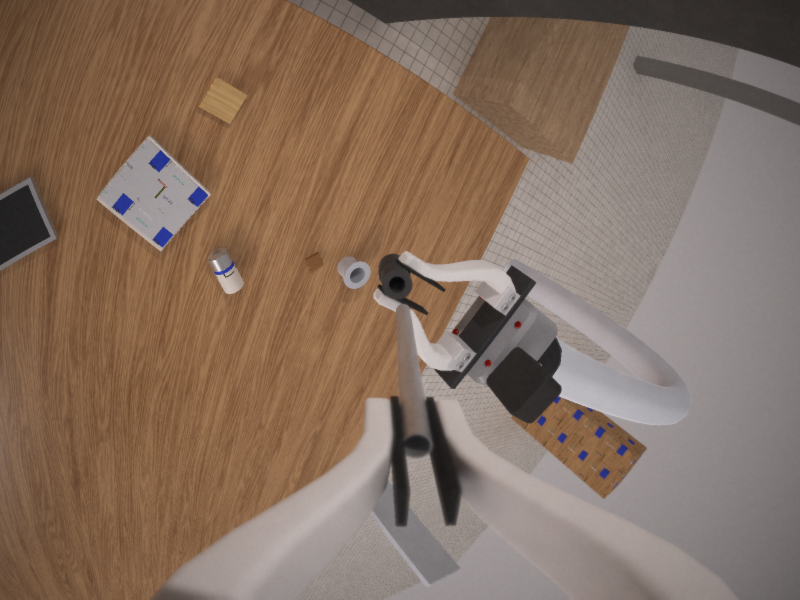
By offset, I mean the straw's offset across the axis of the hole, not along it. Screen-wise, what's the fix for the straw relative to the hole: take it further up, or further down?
Take it further up on the screen.
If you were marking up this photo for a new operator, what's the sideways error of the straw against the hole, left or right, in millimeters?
Right, 2 mm
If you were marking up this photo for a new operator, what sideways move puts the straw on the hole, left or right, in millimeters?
Left, 2 mm
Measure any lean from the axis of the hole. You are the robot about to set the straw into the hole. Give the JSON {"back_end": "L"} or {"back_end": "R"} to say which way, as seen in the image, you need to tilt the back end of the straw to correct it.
{"back_end": "R"}
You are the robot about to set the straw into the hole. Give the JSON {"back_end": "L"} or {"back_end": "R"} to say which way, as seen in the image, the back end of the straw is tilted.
{"back_end": "L"}
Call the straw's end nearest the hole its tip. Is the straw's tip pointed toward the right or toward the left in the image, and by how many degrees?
Toward the right, 2.0°
